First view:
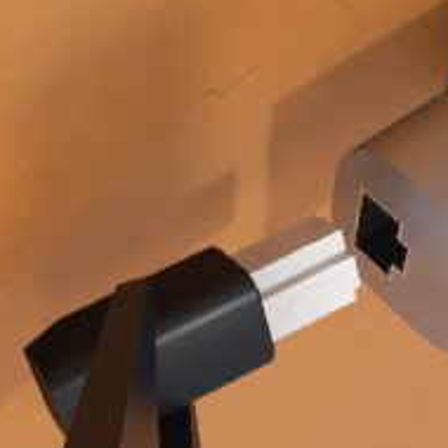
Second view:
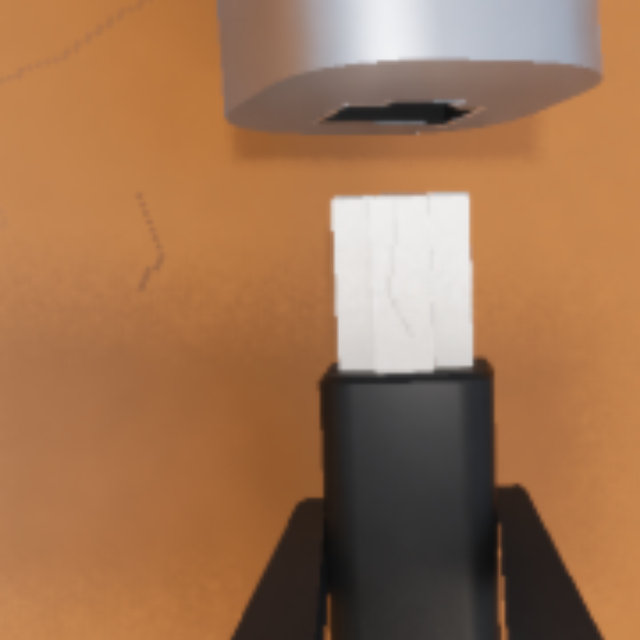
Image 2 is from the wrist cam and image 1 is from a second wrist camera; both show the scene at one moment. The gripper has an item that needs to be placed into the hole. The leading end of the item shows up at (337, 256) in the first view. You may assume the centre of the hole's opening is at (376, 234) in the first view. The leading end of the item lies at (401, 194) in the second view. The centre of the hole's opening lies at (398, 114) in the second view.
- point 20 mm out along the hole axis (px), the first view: (267, 307)
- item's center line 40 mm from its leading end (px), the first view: (83, 381)
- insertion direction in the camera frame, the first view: [0.80, -0.52, 0.31]
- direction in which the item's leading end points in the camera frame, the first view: [0.88, -0.43, 0.20]
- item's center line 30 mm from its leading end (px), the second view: (413, 532)
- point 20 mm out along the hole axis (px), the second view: (414, 346)
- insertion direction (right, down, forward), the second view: [-0.07, -1.00, -0.02]
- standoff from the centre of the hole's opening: 6.8 mm
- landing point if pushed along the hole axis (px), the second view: (396, 116)
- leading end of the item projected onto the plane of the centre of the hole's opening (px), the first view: (372, 232)
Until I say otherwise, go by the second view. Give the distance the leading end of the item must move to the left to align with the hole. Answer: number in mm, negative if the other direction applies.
-0.2
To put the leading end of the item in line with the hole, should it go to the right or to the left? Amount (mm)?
right, 0.2 mm
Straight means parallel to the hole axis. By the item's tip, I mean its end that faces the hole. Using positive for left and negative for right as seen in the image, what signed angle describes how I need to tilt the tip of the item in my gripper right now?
2°
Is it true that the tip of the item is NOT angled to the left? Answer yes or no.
yes
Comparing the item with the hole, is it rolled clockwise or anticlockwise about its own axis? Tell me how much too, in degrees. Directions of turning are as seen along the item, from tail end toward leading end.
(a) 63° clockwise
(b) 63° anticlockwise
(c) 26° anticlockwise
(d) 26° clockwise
c
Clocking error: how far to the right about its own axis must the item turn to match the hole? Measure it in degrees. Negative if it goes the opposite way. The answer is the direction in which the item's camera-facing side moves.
26
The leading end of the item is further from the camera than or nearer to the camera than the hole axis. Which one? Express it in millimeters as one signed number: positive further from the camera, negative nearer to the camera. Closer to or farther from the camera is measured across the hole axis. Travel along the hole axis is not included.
0.7
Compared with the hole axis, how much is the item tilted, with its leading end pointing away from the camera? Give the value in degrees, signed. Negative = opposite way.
-9
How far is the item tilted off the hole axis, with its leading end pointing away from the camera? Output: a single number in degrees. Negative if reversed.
-9
